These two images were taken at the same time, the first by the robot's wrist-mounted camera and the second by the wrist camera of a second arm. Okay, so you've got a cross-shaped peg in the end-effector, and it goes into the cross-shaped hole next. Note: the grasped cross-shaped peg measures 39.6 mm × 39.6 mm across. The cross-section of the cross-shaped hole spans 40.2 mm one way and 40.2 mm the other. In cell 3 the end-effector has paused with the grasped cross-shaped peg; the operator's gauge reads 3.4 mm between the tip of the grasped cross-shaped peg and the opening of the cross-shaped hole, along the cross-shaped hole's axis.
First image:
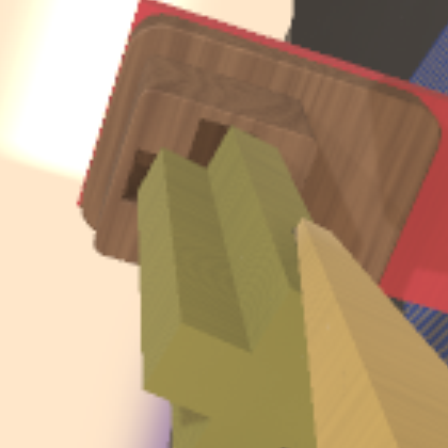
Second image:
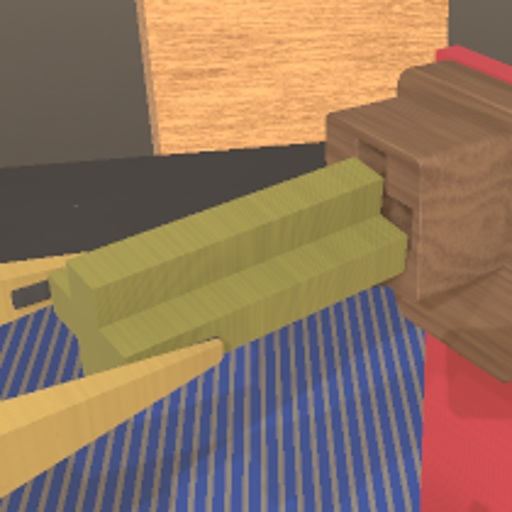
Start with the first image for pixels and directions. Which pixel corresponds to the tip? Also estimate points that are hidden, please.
(217,201)

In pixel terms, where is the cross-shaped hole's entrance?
(204,198)

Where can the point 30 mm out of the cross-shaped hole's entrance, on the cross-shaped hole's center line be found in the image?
(206,247)

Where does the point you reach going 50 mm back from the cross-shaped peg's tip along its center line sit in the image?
(238,288)

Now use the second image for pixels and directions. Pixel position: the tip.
(364,221)

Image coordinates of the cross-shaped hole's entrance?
(370,208)

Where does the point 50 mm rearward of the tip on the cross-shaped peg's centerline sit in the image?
(226,277)

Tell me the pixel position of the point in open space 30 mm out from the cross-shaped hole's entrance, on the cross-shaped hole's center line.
(288,233)

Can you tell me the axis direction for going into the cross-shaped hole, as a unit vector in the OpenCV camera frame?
[0.75, -0.32, 0.58]

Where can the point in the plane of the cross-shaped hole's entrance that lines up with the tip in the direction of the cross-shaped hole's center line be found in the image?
(373,218)

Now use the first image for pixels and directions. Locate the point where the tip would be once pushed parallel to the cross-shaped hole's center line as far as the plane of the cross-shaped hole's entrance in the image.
(217,197)

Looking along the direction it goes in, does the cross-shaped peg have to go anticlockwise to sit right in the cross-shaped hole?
Yes

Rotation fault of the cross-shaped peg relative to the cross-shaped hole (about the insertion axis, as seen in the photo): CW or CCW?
CW

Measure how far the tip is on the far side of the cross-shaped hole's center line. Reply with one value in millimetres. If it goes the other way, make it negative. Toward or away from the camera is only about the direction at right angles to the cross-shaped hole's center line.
-0.1

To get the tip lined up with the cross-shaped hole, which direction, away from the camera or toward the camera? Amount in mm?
Away, 0.1 mm

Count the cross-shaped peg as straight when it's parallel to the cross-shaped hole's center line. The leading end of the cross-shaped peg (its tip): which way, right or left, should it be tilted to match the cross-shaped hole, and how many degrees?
Right, 3.6°

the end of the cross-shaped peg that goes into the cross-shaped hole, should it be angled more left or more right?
right

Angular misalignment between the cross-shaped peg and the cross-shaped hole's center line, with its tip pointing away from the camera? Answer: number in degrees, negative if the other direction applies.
1.2

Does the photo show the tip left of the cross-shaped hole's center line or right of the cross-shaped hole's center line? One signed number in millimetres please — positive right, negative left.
3.4

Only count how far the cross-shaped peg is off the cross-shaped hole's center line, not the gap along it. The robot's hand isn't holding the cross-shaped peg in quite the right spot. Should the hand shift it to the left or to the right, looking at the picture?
It should shift it to the left.

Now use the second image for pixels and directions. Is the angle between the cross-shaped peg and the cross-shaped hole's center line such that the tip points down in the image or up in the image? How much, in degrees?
Up, 3.8 deg
